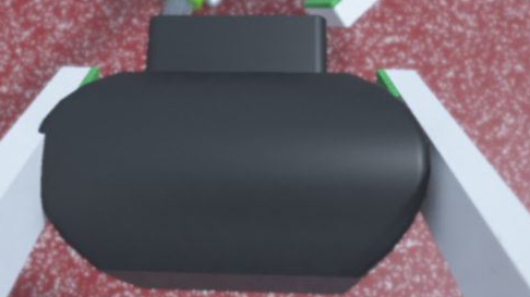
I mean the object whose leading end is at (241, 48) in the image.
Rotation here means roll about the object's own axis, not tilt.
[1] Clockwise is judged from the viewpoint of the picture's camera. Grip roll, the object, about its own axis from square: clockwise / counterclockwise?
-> Counterclockwise
